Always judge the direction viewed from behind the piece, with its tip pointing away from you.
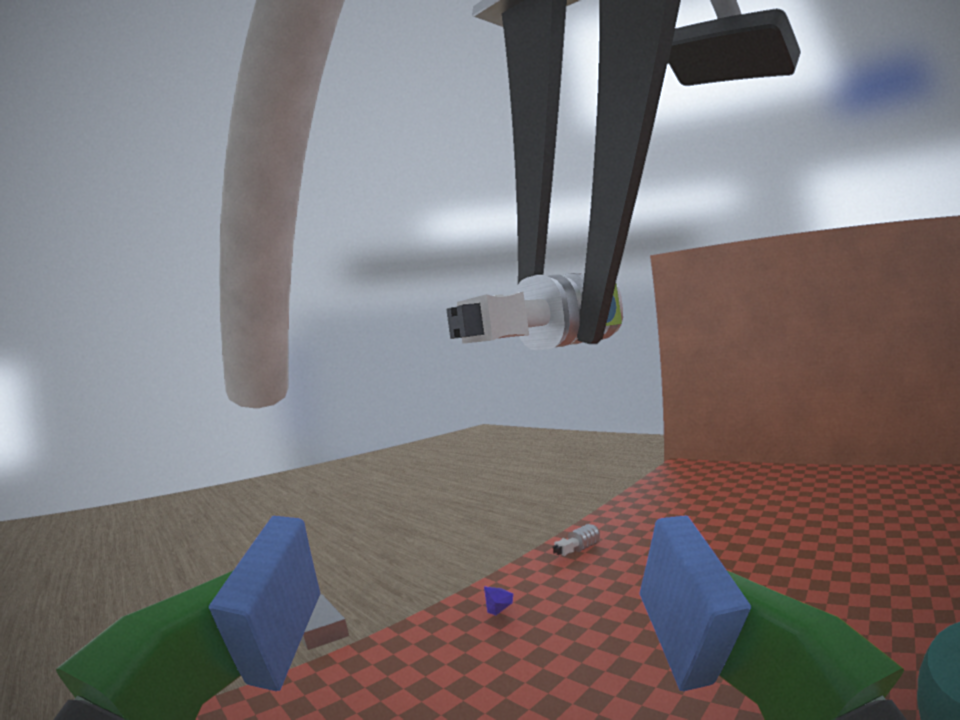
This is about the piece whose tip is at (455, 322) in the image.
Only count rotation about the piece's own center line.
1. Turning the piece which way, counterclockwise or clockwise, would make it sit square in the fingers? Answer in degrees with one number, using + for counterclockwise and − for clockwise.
+15
